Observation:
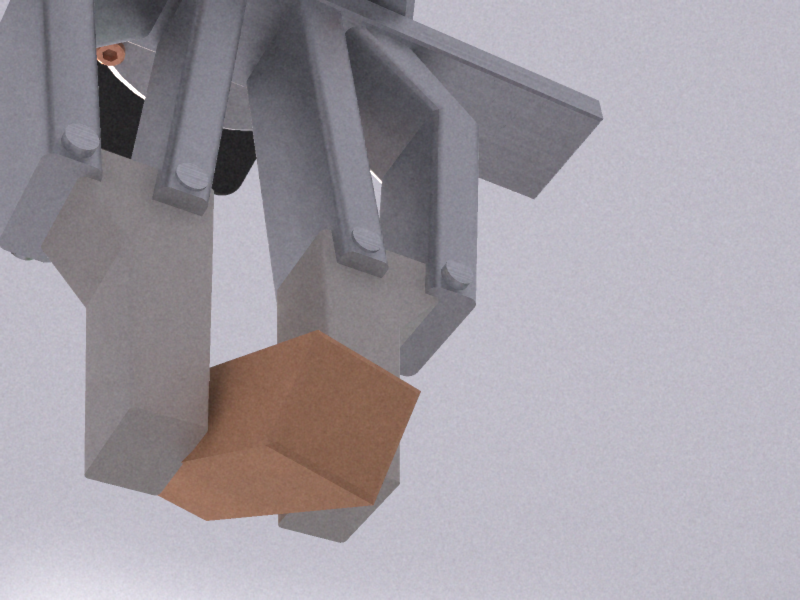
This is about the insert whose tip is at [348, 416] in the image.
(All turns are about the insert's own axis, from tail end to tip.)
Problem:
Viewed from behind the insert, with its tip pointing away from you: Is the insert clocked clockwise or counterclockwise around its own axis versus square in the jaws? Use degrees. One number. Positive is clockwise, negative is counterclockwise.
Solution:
-13
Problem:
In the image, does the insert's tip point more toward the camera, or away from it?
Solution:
toward
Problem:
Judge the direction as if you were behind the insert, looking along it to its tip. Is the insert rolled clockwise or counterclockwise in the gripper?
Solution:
counterclockwise
